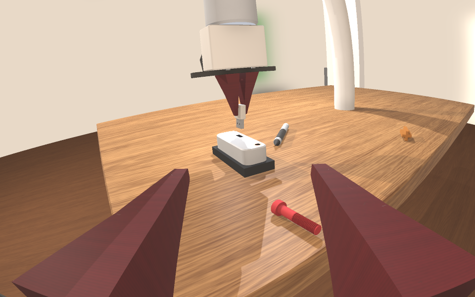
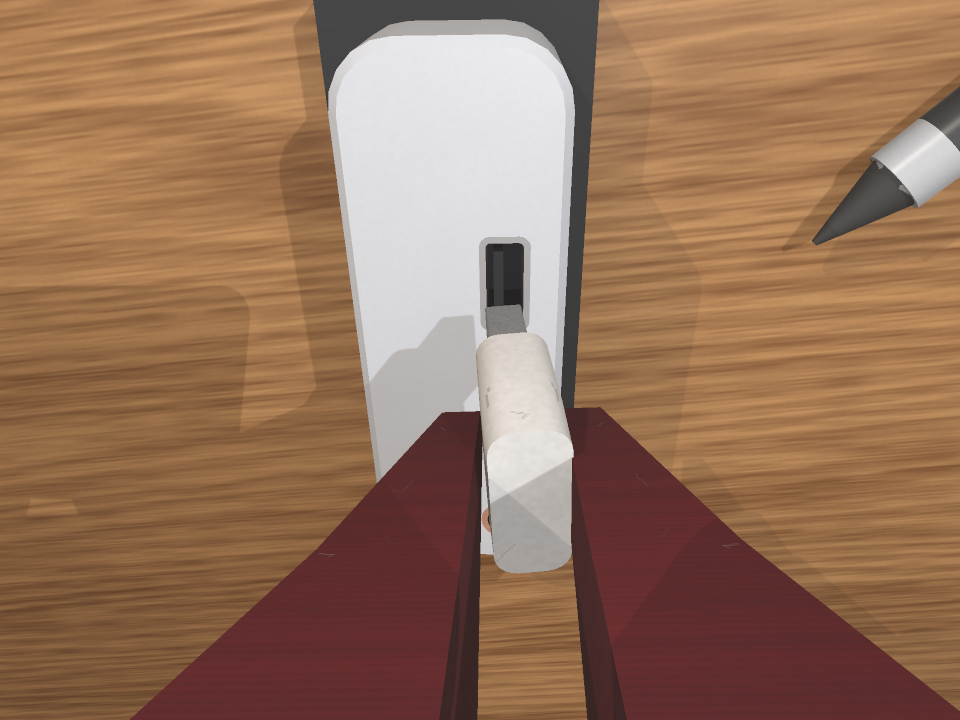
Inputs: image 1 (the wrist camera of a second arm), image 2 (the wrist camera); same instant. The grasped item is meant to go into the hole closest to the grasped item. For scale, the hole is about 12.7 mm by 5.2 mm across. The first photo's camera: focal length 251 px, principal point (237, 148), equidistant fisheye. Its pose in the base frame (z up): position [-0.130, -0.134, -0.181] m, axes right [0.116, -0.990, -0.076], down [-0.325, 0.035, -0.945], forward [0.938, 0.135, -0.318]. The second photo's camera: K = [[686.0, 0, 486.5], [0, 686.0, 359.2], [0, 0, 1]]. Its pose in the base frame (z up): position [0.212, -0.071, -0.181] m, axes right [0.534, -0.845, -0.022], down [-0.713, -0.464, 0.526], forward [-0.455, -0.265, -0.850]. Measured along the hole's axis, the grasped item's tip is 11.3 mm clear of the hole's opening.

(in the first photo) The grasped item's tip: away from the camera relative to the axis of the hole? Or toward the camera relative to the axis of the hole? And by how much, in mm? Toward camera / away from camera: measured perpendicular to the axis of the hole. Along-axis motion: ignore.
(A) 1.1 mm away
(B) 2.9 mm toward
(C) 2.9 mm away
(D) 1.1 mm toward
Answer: B
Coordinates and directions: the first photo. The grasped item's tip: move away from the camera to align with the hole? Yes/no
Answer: yes
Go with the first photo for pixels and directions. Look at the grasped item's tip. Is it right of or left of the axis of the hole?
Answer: right
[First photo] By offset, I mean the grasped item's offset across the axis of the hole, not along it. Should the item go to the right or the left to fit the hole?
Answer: It should go to the left.
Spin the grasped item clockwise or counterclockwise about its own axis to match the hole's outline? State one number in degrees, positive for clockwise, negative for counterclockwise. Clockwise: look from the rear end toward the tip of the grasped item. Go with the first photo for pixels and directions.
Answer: 2
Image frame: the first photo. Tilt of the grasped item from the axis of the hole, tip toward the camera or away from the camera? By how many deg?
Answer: toward, 2°
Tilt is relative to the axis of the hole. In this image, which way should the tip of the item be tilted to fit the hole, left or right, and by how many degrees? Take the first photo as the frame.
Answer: Right, 4 degrees
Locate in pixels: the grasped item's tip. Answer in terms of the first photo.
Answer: (240, 127)
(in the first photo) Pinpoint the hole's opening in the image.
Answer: (239, 136)
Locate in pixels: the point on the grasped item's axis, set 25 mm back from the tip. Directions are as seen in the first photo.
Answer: (240, 108)
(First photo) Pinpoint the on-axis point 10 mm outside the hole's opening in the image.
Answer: (239, 128)
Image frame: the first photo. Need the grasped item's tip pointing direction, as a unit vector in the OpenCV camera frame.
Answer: [0.00, 0.96, 0.28]
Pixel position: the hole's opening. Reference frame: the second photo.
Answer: (504, 285)
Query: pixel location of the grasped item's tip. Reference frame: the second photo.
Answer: (504, 346)
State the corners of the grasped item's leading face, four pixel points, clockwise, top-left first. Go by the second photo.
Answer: (484, 306), (520, 303), (523, 383), (489, 386)
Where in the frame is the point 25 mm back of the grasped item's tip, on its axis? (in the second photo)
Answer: (526, 475)
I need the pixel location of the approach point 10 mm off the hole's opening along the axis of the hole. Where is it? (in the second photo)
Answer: (504, 319)
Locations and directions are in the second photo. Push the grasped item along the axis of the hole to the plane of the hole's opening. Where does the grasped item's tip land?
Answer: (504, 306)
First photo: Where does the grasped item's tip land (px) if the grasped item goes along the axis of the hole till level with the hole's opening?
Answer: (240, 136)
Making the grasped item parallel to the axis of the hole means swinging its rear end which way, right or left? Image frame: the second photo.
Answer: left
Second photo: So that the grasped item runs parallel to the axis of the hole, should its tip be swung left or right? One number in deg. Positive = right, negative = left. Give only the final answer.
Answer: 5
